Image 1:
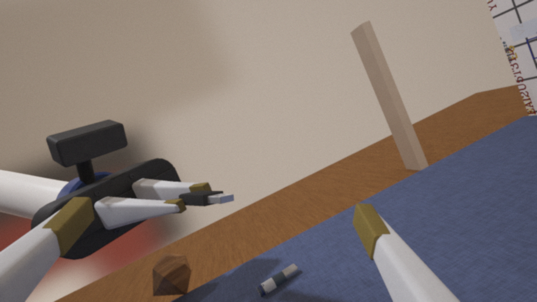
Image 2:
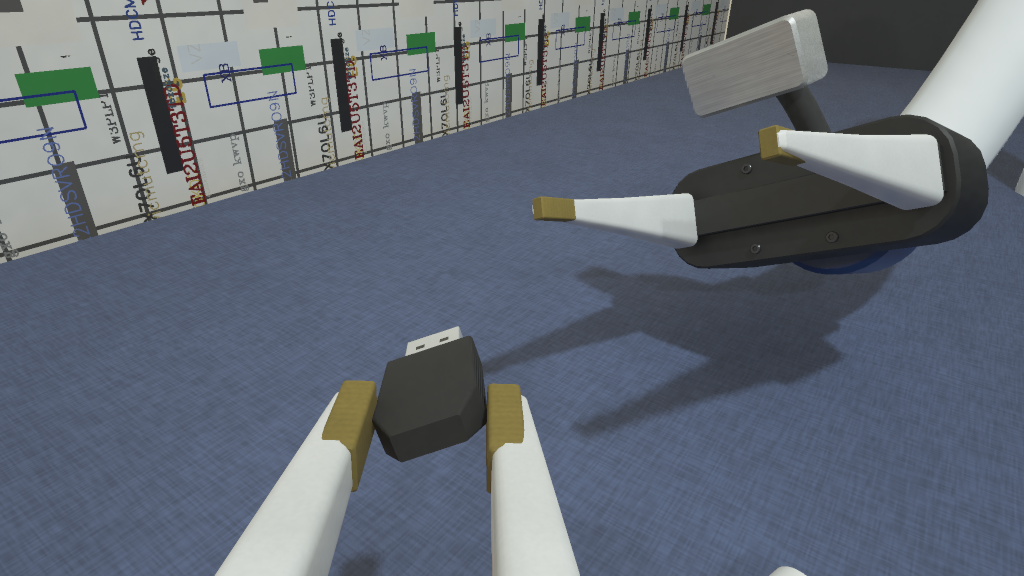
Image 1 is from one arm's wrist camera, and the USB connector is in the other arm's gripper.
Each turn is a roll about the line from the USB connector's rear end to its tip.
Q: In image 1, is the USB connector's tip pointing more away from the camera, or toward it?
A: toward

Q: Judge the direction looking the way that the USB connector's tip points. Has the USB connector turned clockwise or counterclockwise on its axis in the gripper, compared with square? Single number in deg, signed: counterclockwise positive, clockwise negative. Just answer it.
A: 20
